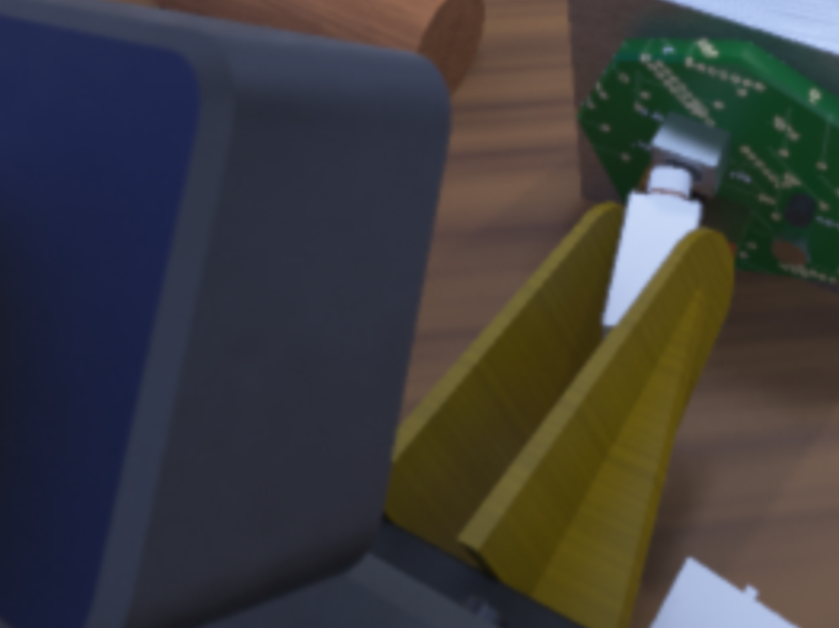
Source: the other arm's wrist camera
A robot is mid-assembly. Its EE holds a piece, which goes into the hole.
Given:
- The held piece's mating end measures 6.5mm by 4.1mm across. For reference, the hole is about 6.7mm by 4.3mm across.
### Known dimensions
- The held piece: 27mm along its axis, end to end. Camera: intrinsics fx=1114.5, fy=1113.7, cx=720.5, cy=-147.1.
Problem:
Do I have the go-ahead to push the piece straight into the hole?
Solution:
No. Swing the piece's tail end 14 degrees to the left, pivoting on its leading end. Shift the piece 1 mm to the right. Then slide it straight in.
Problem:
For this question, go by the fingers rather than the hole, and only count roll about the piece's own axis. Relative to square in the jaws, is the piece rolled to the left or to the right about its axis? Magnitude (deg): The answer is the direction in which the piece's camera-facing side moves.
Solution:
Hard to tell from this view: probably between 17 degrees right and 51 degrees right. I'd look again from closer, or from another side.
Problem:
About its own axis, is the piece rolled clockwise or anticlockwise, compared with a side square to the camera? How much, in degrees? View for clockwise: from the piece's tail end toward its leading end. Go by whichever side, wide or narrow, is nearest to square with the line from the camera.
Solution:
Can't tell exactly from this view: probably between 10 degrees clockwise and 24 degrees anticlockwise. I'd look again from closer, or from another side.
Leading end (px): [671, 174]
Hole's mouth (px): [682, 171]
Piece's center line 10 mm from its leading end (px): [661, 231]
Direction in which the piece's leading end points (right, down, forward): [0.13, -0.66, 0.74]
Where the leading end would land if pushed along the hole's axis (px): [674, 168]
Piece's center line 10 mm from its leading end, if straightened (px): [645, 225]
